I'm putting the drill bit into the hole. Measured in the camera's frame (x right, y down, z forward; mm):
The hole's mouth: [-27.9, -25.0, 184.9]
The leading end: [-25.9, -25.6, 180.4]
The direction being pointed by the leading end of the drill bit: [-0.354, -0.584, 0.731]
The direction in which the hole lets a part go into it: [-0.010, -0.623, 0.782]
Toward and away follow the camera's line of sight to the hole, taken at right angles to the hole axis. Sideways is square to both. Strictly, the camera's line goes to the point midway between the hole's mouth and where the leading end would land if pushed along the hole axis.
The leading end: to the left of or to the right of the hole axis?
right
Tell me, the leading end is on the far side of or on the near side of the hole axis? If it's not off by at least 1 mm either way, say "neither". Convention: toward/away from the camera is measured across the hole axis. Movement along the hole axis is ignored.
near side
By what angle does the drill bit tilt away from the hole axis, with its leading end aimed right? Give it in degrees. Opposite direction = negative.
-19
